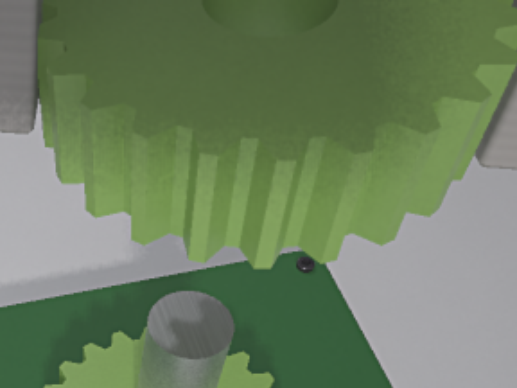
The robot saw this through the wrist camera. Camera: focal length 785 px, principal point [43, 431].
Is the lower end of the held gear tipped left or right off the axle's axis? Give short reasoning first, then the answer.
Lower end at [250, 110]
10 mm back along its center line: [262, 35]
If it were straight, that would be at [269, 35]
The difference has a component of 6.0 px left
At about 8.96 px/mm, that's 6.0 / 8.96 = 0.7 mm
Its upper end leans asin(0.7 / 10) = 4° that way, so its lower end points right
So: Right

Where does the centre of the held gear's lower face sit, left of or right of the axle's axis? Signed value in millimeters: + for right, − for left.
+1.2

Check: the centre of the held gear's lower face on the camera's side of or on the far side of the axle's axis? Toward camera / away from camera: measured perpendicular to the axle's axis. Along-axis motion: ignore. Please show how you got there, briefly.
Lower end at [250, 110], axle at [190, 324]
Gap along the axis ≈ 33.4 mm
Pushed straight on, it lands at [207, 288]
Its miss has a component of 38.4 px away from the camera
Scale that way ≈ 4.9 px/mm
Offset = 38.4 / 4.9 = 7.8 mm
So: Far side

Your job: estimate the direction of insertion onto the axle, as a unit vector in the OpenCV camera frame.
[0.02, 0.50, 0.86]
